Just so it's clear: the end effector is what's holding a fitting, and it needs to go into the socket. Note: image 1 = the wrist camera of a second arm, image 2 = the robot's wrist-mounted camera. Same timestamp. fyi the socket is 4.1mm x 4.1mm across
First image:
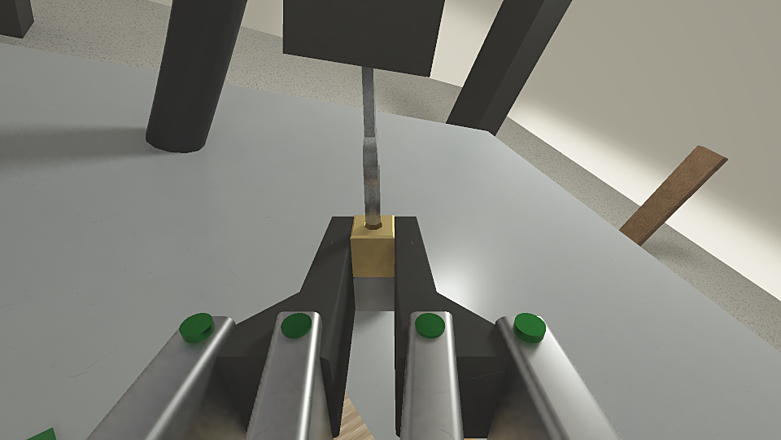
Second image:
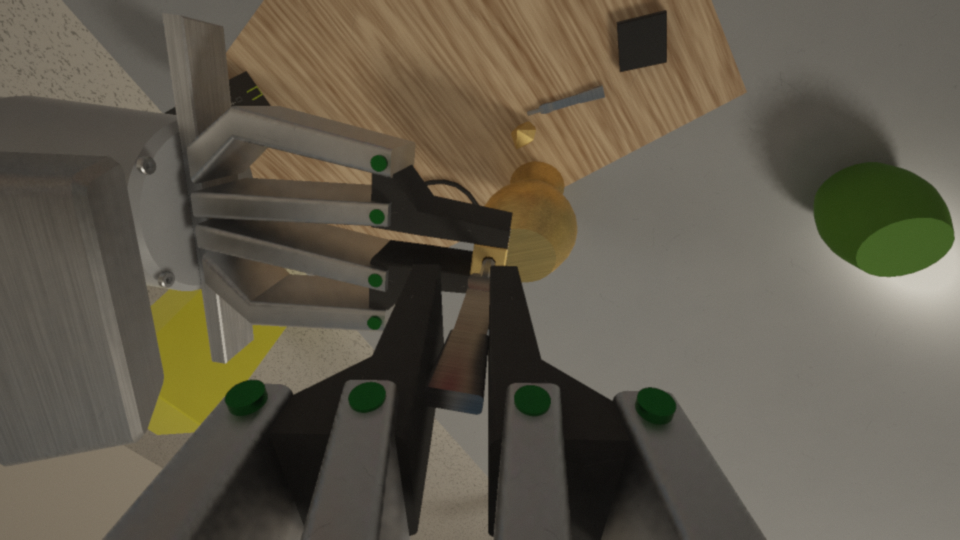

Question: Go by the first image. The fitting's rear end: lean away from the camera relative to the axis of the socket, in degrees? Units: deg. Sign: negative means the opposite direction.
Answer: 0
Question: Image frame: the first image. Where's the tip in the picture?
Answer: x=373, y=221
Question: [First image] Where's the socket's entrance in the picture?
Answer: x=373, y=224
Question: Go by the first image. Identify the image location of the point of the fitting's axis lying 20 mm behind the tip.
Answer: x=370, y=138
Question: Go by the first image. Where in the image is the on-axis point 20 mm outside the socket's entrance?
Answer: x=370, y=142
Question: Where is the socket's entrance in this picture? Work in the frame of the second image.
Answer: x=488, y=263
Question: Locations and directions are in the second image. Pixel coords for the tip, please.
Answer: x=488, y=264
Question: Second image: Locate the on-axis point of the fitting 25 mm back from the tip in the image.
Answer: x=479, y=300
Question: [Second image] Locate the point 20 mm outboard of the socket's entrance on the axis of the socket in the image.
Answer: x=480, y=290
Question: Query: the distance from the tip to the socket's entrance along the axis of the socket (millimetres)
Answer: 0.9
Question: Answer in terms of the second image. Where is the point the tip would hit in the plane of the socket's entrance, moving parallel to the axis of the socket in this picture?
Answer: x=489, y=263
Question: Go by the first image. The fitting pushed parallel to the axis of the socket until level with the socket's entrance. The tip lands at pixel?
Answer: x=373, y=224
